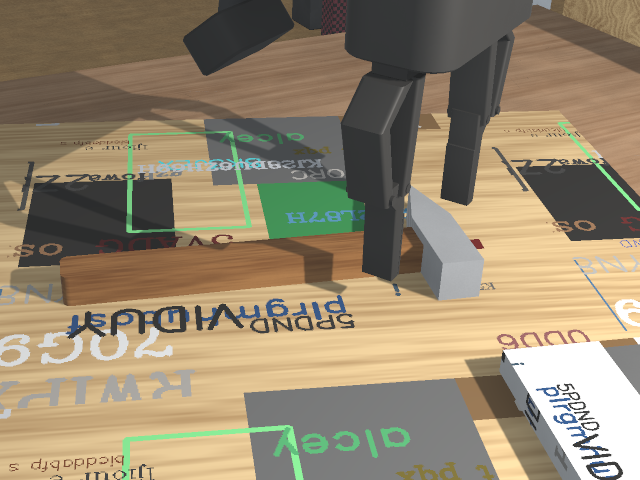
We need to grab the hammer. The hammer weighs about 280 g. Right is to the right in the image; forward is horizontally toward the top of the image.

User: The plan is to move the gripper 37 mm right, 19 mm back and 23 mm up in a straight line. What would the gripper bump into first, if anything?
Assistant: Nothing
